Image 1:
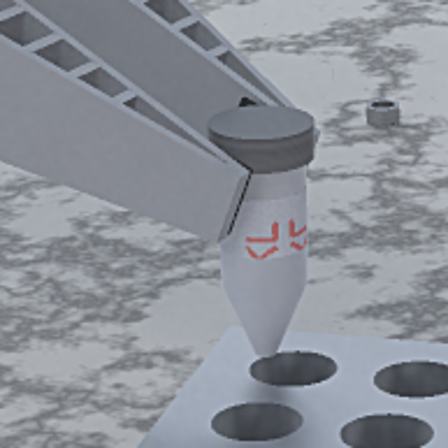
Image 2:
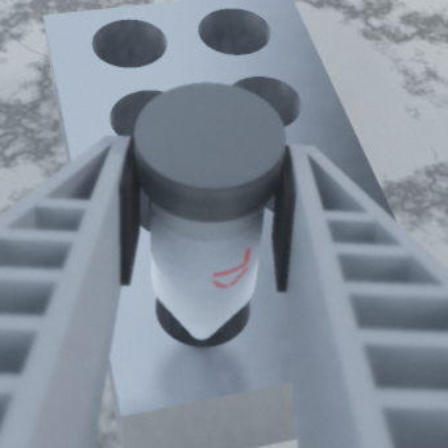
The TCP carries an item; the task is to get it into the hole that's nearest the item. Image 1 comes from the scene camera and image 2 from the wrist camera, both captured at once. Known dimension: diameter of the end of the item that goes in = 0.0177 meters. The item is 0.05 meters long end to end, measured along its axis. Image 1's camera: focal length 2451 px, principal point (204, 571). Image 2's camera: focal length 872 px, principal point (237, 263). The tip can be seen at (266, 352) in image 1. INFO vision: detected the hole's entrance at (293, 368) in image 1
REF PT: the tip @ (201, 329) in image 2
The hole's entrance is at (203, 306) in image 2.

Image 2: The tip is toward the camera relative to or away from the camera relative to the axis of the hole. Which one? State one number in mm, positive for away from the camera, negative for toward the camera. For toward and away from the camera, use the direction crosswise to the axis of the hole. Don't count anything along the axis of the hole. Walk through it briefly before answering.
Image 2: tip at (201, 329), hole at (203, 306)
Image 1: tip at (266, 352), hole at (293, 368)
Let g be the gap along the axis, d the offset away from image 2's camera, and s the offset to the right in image 2
s ≈ 0.0 mm
In image 2 it looks -4.2 mm out along the axis: 0.56 g + 0.83 d = -4.2
In image 1 it looks 3.5 mm out along the axis: 0.92 g - 0.21 d - 0.34 s = 3.5
Solving: g = 2.3 mm, d = -6.6 mm
=> -6.6
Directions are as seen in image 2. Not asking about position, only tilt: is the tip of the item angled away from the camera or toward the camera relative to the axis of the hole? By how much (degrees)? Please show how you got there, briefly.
If it were straight, the item would be seen about 33° from end-on
It's seen about 34° from end-on
Its top leans 34 - 33 = 1° away from the camera, so its tip points toward the camera
=> Toward, 1 degree
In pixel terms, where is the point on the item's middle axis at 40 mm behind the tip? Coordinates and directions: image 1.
(262, 169)
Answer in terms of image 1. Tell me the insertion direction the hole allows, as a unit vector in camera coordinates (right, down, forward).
[0.05, 0.88, 0.47]
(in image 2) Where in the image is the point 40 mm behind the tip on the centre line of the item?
(208, 180)
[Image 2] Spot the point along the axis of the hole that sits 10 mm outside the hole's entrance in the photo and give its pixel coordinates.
(204, 275)
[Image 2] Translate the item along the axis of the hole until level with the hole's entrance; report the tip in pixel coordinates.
(201, 335)
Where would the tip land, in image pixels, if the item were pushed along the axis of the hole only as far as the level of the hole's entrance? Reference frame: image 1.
(266, 362)
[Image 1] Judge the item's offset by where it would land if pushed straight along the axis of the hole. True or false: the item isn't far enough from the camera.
False
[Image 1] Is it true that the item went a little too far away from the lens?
Yes
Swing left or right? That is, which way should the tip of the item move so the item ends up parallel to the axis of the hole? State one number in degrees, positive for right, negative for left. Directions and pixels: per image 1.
1
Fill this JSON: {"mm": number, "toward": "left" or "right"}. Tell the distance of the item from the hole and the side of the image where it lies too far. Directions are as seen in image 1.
{"mm": 5.5, "toward": "left"}
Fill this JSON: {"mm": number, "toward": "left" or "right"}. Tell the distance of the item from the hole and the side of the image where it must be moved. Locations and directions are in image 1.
{"mm": 5.5, "toward": "right"}
